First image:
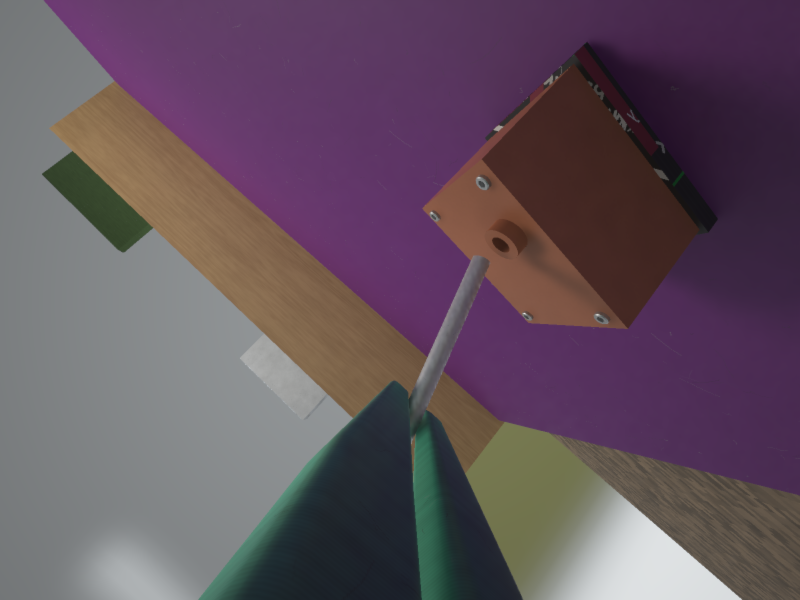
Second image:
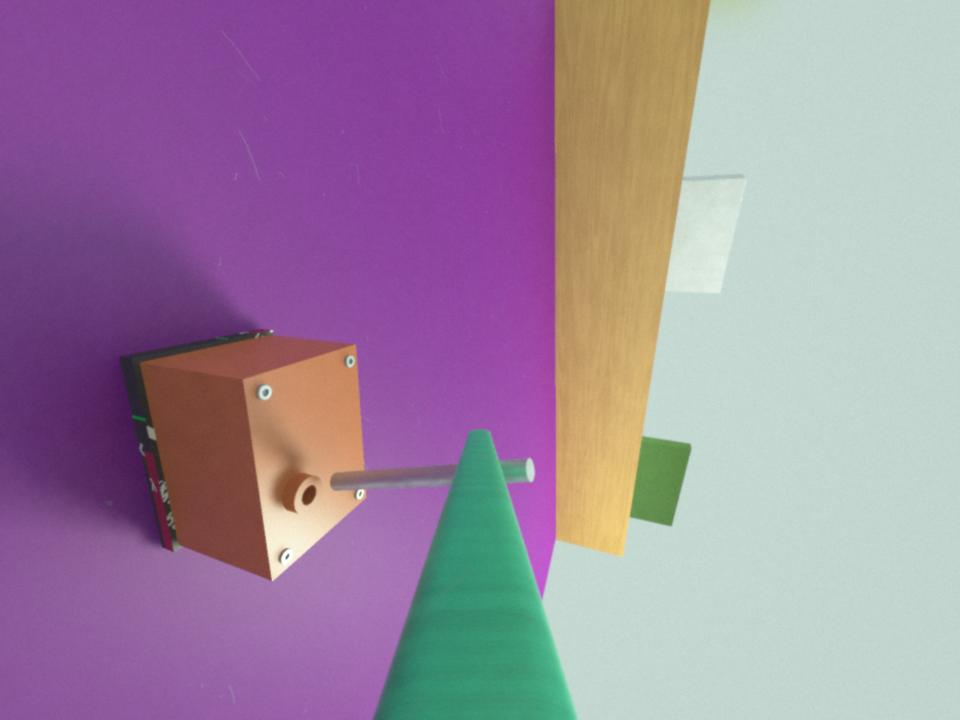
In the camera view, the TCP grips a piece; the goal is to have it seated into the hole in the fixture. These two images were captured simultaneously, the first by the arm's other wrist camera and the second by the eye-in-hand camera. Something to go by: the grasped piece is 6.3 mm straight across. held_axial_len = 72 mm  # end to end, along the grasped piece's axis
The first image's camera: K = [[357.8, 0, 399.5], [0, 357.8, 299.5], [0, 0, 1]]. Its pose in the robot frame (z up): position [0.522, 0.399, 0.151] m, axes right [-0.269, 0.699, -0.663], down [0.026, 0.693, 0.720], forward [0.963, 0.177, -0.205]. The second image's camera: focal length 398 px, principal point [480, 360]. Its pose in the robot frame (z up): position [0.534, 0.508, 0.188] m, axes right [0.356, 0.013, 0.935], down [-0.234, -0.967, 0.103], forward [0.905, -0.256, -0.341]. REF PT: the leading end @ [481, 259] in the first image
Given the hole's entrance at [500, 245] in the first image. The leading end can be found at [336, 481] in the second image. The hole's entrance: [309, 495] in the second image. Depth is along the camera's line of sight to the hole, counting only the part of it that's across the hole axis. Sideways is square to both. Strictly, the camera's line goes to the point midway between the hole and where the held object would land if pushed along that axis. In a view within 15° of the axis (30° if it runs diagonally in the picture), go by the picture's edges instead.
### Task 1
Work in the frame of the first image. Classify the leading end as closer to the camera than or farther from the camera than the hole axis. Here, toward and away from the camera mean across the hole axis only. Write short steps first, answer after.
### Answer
The first image: leading end at [481, 259], hole at [500, 245]
The second image: leading end at [336, 481], hole at [309, 495]
Let g be the gap along the axis, d the offset away from the first image's camera, and s the offset to the right in the first image
s ≈ -1.5 mm
In the first image it looks 7.8 mm out along the axis: 0.88 g + 0.48 d = 7.8
In the second image it looks -6.6 mm across the axis (down is positive): -0.84 d - 0.53 s = -6.6
Solving: g = 4.1 mm, d = 8.8 mm
=> farther
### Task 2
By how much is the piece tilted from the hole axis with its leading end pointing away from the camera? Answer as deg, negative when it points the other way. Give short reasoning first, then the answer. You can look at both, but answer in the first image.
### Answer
If it were straight, the piece would be seen about 65° from end-on
It's seen about 69° from end-on
Its rear end leans 69 - 65 = 4° farther from the camera, so its leading end points closer to the camera
=> -4
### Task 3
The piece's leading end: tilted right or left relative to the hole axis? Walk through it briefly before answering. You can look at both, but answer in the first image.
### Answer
Leading end at [481, 259]
50 mm back along its center line: [421, 395]
If it were straight, that would be at [383, 370]
The difference has a component of 45.3 px right
At about 3.18 px/mm, that's 45.3 / 3.18 = 14.2 mm
Its rear end leans asin(14.2 / 50) = 16° that way, so its leading end points left
=> left
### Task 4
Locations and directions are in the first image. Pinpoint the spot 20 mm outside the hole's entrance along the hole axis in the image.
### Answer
[461, 289]
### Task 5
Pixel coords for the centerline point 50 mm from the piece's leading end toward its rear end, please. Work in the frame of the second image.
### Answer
[459, 474]
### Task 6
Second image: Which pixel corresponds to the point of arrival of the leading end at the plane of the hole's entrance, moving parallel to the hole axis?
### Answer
[327, 479]
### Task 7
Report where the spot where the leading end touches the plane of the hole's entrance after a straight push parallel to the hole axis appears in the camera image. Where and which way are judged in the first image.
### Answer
[488, 251]
